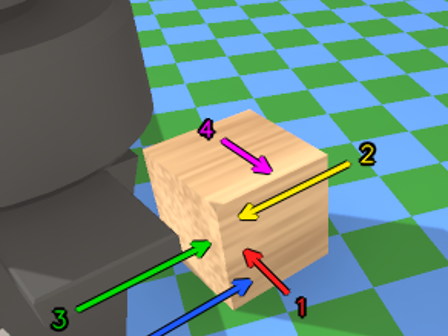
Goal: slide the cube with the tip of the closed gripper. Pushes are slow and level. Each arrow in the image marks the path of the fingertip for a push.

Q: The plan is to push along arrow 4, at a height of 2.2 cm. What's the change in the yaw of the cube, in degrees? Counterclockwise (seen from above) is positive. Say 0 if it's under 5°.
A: -13
